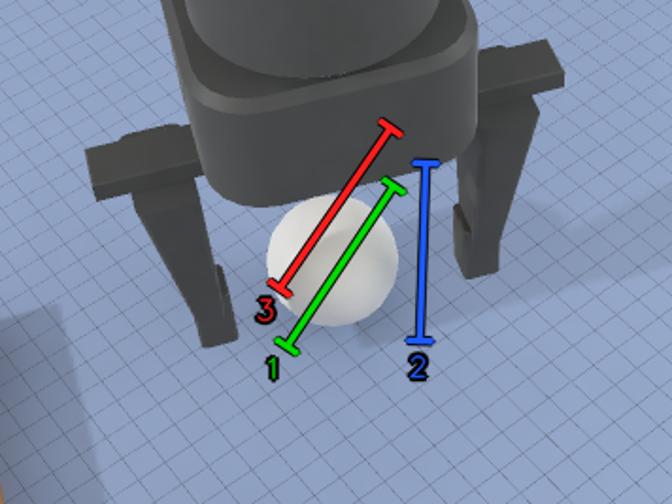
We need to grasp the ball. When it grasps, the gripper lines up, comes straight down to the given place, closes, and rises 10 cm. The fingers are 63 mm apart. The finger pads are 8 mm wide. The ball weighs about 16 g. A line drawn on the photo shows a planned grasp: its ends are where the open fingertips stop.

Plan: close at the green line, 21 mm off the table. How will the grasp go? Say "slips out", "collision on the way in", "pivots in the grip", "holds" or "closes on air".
holds
